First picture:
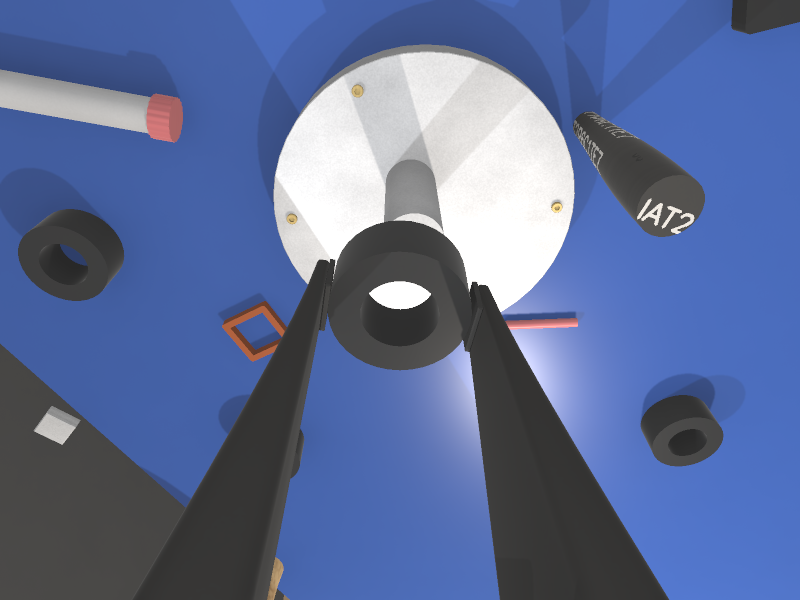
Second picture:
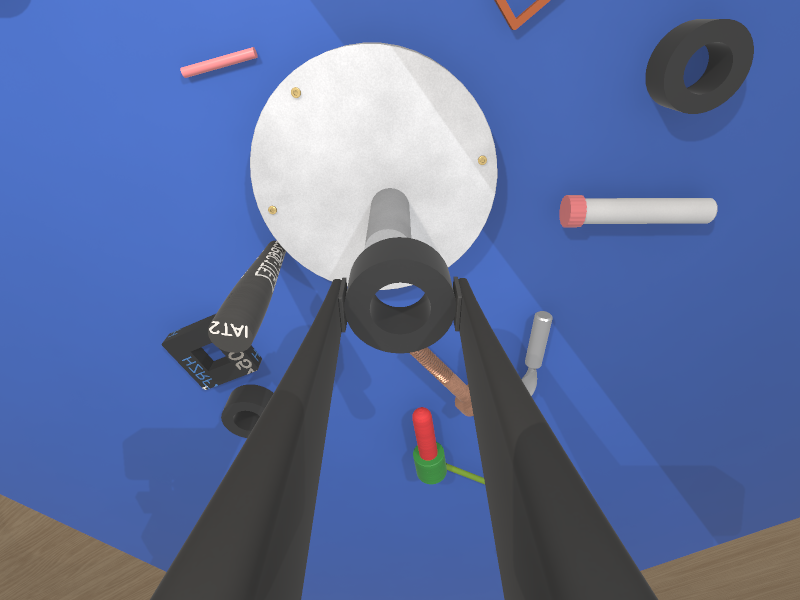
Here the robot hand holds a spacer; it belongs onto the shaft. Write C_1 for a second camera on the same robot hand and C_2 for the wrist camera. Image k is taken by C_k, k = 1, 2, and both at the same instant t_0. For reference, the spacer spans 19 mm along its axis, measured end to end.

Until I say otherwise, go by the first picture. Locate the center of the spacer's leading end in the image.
(400, 279)
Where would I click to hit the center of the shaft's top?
(413, 241)
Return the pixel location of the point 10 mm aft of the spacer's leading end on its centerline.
(400, 297)
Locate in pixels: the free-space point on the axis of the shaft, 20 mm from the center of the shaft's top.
(415, 270)
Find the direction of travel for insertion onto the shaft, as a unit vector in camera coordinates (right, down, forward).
[0.00, -0.54, 0.84]
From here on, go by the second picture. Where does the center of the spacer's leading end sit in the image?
(399, 283)
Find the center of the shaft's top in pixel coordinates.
(388, 251)
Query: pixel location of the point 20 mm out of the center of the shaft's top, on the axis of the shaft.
(387, 273)
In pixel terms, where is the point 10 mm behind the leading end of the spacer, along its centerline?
(400, 296)
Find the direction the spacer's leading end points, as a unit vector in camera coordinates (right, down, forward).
[-0.01, -0.52, 0.85]
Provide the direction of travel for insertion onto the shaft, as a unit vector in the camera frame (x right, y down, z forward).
[0.00, -0.54, 0.84]
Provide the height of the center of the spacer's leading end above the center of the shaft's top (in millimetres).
27.9 mm
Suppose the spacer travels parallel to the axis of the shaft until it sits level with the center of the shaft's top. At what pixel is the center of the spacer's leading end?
(399, 252)
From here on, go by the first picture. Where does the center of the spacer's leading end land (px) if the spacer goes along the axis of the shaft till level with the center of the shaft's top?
(399, 238)
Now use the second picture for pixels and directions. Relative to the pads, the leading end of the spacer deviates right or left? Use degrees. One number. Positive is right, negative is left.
0
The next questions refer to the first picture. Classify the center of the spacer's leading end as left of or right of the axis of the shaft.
left
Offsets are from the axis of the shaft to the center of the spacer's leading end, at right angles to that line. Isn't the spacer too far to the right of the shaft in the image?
No
